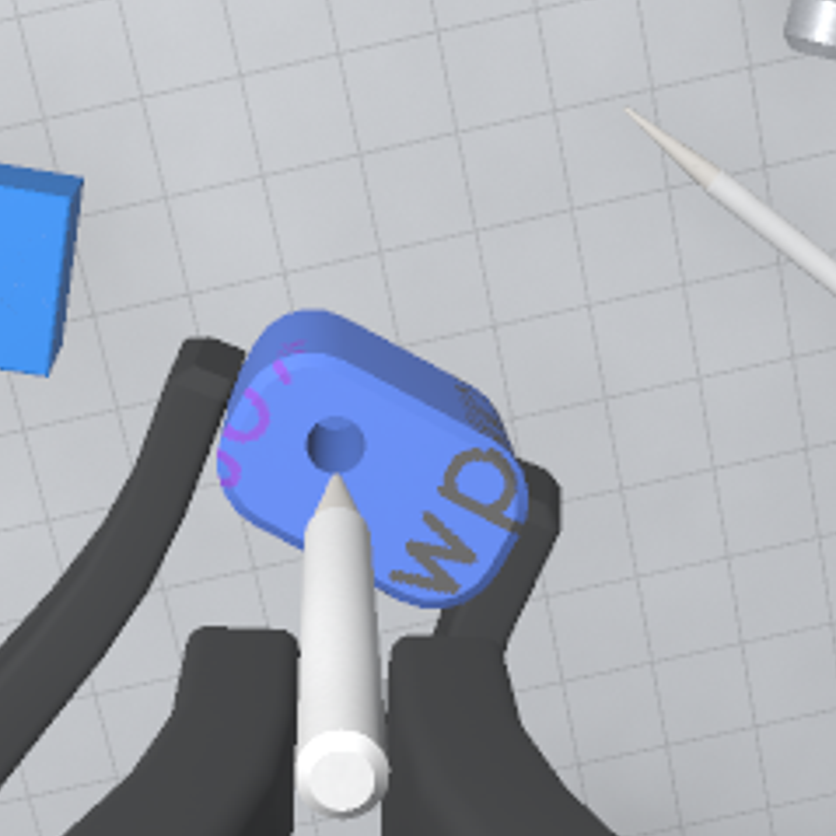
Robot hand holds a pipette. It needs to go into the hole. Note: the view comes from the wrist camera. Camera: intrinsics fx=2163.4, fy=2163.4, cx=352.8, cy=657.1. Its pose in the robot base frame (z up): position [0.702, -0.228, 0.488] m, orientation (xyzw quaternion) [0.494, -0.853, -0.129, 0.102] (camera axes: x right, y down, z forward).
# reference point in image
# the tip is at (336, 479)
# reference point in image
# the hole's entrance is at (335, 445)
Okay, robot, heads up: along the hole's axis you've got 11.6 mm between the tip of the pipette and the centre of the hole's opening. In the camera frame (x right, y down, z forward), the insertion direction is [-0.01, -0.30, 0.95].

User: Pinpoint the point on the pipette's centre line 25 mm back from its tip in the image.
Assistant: (337, 537)

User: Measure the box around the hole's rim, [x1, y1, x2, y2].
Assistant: [306, 416, 364, 473]

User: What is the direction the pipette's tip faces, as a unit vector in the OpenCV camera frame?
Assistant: [-0.01, -0.30, 0.95]

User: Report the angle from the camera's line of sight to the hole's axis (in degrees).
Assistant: 12

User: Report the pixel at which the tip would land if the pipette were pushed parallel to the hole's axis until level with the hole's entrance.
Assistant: (335, 456)

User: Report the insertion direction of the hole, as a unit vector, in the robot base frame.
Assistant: [-0.04, -0.02, -1.00]

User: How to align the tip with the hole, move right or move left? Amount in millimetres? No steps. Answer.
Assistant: 0.0 mm

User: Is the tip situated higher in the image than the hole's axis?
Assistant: No
